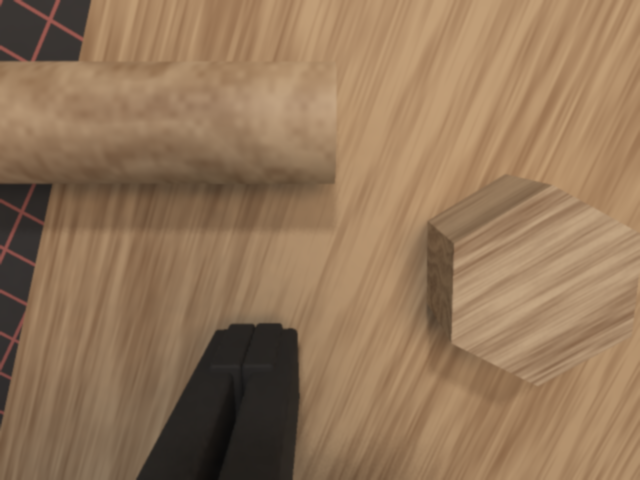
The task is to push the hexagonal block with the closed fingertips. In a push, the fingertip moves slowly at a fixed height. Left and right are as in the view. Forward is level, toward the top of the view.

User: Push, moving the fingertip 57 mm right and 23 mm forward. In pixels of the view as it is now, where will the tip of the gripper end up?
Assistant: (472, 286)

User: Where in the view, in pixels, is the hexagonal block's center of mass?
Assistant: (520, 273)

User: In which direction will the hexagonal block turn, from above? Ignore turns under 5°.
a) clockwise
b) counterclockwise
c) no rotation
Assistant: c
